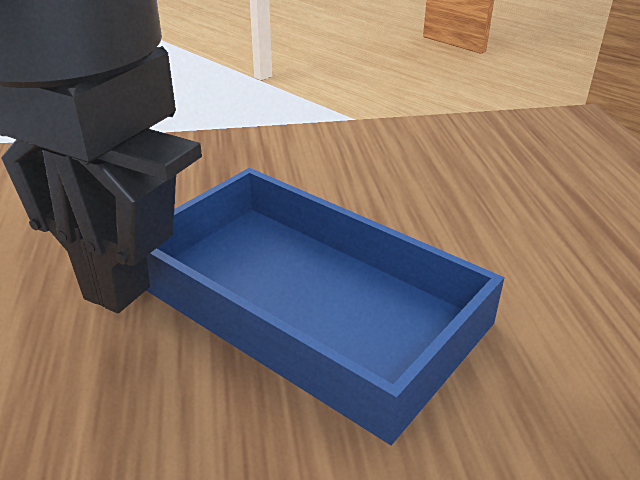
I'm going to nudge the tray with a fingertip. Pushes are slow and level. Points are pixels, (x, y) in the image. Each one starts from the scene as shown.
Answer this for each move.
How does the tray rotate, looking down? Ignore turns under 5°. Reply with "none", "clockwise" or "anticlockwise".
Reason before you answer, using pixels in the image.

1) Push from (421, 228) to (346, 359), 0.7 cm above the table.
Center of mass: (306, 287)
Looking along the push, its line passes 3.2 cm left of the center of mass.
Pushing on the left turns it clockwise.
Answer: clockwise

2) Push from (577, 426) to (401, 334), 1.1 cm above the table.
Center of mass: (306, 287)
The line of the push goes through the center of mass.
That leaves almost no lever to turn it.
Answer: none

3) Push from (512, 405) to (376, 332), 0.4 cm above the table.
Center of mass: (306, 287)
The line of the push goes through the center of mass.
That leaves almost no lever to turn it.
Answer: none
